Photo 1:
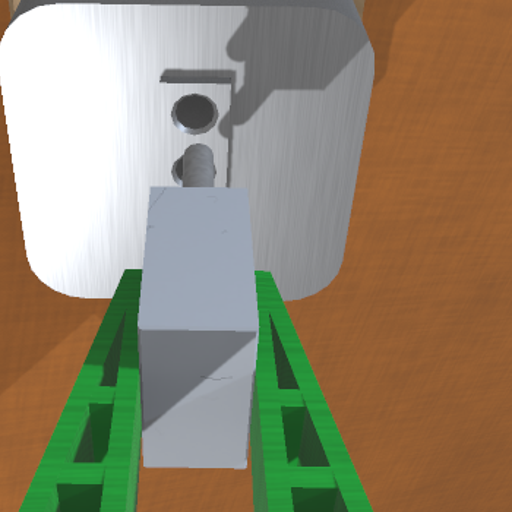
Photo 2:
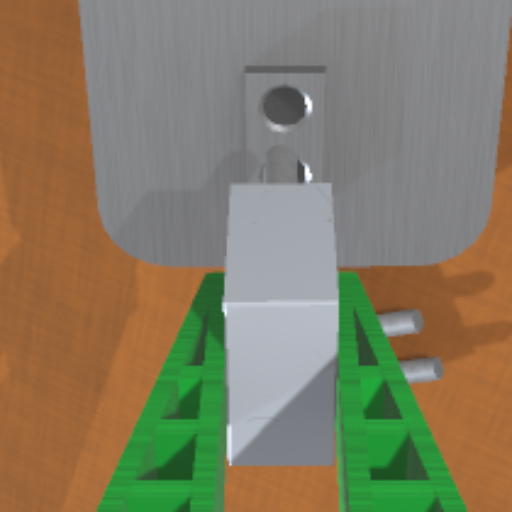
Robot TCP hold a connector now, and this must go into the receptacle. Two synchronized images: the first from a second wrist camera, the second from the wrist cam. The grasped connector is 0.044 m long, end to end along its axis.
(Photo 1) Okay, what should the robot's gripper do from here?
It's lined up and straight, so guide it straight in.
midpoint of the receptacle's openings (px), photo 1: [194, 144]
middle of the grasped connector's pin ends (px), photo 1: [197, 187]
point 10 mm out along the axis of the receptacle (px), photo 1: [193, 176]
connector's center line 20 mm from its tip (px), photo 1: [197, 269]
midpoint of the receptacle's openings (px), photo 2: [284, 143]
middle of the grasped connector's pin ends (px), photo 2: [280, 194]
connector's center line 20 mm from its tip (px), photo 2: [281, 273]
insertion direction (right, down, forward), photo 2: [0.01, -0.55, 0.83]
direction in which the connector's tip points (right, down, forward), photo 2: [0.01, -0.55, 0.83]
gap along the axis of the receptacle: 14.2 mm
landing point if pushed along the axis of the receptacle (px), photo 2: [280, 147]
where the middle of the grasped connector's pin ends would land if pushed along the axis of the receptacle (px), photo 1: [198, 140]
